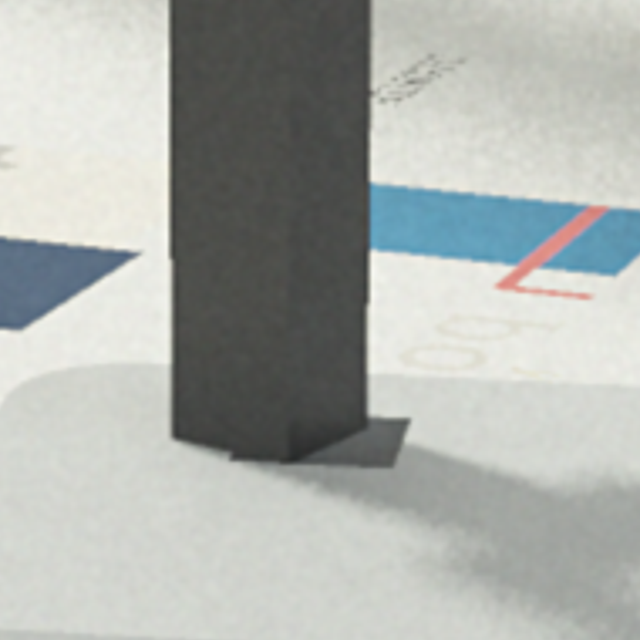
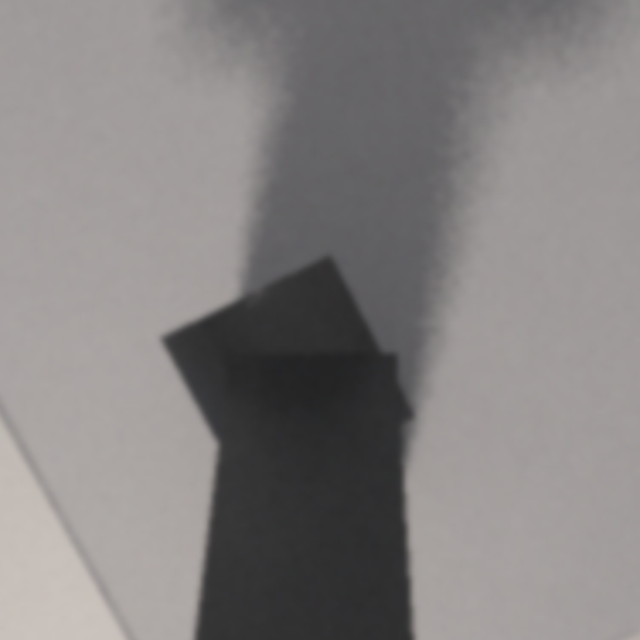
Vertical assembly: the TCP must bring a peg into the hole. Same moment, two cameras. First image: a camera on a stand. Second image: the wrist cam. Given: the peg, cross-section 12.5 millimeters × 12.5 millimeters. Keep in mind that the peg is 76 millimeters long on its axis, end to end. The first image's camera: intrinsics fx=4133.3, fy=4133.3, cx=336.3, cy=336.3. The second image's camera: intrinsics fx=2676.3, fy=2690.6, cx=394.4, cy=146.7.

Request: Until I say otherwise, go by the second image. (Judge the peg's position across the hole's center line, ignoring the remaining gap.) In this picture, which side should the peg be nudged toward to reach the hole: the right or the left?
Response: It should be nudged toward the left.

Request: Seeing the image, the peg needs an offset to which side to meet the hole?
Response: The left

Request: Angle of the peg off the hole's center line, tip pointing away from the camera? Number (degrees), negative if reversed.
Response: 0

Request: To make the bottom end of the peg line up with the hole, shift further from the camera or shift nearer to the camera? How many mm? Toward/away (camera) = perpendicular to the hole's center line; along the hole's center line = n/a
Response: Nearer, 4.2 mm

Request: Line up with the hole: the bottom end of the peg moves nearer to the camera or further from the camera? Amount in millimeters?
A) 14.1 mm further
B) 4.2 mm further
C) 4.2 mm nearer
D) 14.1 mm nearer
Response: C

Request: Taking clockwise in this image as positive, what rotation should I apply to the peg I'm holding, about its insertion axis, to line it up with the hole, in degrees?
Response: -26°

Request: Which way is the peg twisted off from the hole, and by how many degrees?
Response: Clockwise, 26°
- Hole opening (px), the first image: (322, 439)
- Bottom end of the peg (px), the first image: (269, 434)
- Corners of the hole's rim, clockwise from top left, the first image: (254, 410), (412, 418), (393, 469), (228, 460)
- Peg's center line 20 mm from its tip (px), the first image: (270, 214)
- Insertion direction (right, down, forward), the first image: [-0.01, 0.96, 0.29]
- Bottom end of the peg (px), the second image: (313, 433)
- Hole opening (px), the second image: (288, 377)
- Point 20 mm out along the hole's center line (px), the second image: (283, 478)
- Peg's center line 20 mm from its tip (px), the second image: (310, 539)
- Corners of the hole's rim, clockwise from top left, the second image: (158, 337), (330, 254), (416, 417), (247, 498)
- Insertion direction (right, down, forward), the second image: [-0.02, -0.25, 0.97]
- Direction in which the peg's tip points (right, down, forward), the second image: [-0.02, -0.25, 0.97]
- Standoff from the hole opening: 0.2 mm
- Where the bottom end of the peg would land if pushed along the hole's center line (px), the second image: (313, 432)
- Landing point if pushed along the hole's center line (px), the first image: (269, 435)

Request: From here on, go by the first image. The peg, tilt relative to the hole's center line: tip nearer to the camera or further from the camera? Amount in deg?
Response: 0°

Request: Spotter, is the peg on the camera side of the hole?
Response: No

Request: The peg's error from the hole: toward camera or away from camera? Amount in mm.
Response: Away from camera, 0.9 mm.
